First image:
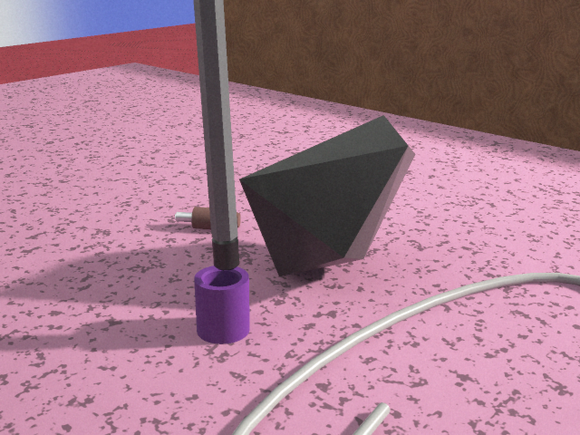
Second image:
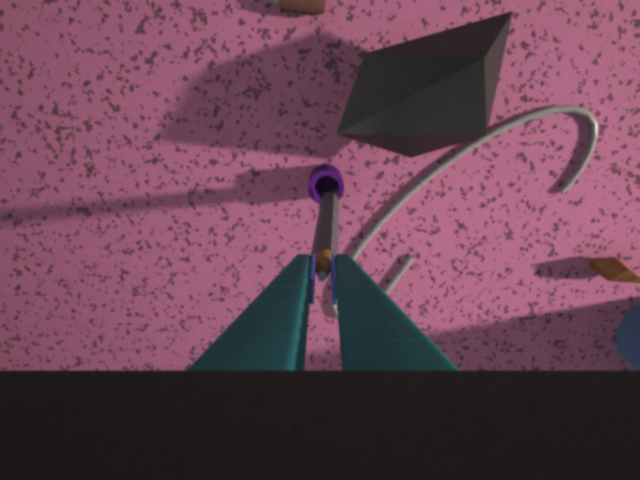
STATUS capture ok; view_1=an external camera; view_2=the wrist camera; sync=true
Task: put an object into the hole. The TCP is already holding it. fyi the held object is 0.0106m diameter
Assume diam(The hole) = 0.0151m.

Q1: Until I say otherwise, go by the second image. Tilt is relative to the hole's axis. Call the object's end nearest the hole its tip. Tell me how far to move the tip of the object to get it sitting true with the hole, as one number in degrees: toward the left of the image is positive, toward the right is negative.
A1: 2°
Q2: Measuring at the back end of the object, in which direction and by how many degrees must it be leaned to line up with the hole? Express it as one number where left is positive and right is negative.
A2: -2°
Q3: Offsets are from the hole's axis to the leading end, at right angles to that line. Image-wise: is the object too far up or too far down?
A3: Too far down
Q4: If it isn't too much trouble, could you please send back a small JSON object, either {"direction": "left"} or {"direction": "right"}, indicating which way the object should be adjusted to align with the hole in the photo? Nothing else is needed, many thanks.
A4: {"direction": "left"}
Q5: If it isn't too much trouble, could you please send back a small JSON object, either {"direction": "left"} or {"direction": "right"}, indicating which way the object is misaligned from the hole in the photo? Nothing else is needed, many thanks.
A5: {"direction": "right"}
